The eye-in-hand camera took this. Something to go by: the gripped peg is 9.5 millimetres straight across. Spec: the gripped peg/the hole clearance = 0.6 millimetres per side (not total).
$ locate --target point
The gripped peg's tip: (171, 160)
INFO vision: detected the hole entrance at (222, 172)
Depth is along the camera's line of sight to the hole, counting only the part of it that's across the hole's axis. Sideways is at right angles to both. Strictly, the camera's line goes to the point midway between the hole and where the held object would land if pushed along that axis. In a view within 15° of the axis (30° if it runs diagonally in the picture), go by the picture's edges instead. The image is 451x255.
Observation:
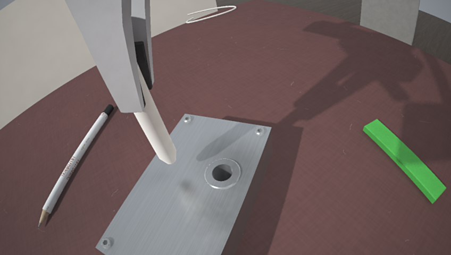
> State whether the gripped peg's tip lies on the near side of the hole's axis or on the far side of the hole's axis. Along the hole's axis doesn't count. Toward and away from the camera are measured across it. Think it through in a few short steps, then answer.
Lower end at (171, 160), hole at (222, 172)
Gap along the axis ≈ 10.5 mm
Pushed straight in, it lands at (177, 171)
Its miss has a component of 18.4 px to the far side
Scale that way ≈ 1.5 px/mm
Offset = 18.4 / 1.5 = 12.3 mm
Answer: far side
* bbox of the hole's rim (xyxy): [211, 164, 232, 181]
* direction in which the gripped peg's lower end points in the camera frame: [0.17, 0.71, 0.69]
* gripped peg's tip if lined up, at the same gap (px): (218, 160)
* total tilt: 0 deg
